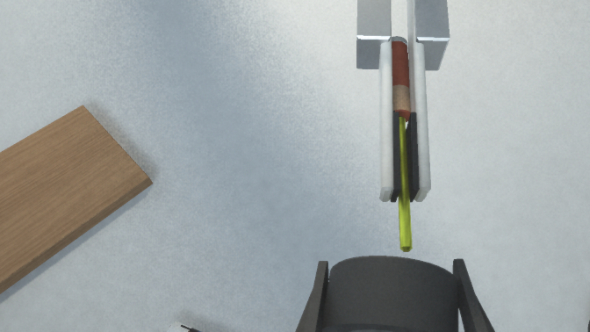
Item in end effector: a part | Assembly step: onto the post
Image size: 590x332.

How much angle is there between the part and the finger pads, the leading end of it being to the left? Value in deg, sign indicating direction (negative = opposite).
-6
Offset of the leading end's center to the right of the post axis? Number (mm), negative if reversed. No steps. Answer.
-5
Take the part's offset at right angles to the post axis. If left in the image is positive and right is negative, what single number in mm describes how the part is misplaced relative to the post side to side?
+5 mm
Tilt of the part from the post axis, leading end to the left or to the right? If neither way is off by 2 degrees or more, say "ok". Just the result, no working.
right
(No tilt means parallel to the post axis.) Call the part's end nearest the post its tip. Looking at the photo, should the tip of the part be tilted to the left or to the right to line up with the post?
To the left.
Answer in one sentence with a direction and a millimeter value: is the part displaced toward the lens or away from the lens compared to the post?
It is displaced 17 mm toward the lens.
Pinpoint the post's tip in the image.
(406, 251)
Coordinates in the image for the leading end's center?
(393, 277)
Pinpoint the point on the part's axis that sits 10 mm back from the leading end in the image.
(391, 308)
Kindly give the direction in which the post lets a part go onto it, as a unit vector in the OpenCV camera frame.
[-0.02, -0.79, 0.61]
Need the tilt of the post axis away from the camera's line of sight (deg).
72 degrees
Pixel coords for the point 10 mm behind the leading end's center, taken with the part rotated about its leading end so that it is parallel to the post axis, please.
(394, 308)
